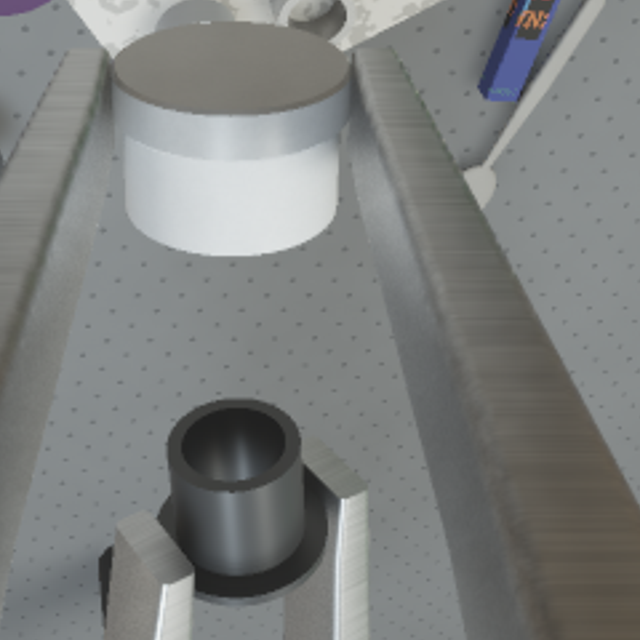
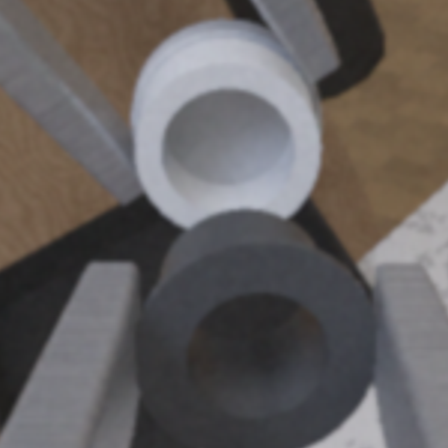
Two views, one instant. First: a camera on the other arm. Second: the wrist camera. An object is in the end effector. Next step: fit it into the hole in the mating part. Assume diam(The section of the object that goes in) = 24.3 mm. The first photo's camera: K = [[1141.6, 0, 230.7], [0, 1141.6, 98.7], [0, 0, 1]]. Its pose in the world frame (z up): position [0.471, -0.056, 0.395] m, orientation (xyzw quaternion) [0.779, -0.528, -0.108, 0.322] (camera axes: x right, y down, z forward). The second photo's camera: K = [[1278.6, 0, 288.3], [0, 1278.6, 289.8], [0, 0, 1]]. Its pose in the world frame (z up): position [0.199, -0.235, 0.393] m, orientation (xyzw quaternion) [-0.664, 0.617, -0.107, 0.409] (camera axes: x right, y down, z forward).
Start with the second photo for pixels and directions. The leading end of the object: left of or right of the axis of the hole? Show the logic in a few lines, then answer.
Leading end at (242, 284), hole at (228, 153)
Gap along the axis ≈ 50.9 mm
Pushed straight in, it lands at (236, 160)
Its miss has a component of 7.6 px right
Scale that way ≈ 5.48 px/mm
Offset = 7.6 / 5.48 = 1.4 mm
=> Right
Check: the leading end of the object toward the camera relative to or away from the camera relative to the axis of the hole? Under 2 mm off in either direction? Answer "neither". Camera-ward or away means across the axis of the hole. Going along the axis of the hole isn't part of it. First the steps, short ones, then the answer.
The second photo: leading end at (242, 284), hole at (228, 153)
The first photo: leading end at (233, 442), hole at (231, 200)
Let g be the gap along the axis, d the offset away from the second photo's camera, and s the offset to the right in the second photo
s ≈ 1.4 mm
In the second photo it looks 19.3 mm out along the axis: 0.35 g + 0.94 d - 0.01 s = 19.3
In the first photo it looks 43.5 mm out along the axis: 0.87 g - 0.41 d - 0.26 s = 43.5
Solving: g = 51.1 mm, d = 1.5 mm
=> neither
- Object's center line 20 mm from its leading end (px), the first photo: (240, 525)
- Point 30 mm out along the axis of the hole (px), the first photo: (231, 354)
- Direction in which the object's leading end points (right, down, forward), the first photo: [-0.07, -0.90, -0.43]
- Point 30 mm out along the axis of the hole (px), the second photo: (230, 219)
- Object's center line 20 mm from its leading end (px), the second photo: (256, 348)
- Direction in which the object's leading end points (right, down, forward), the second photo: [-0.12, -0.43, 0.89]
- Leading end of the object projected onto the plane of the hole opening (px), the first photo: (233, 194)
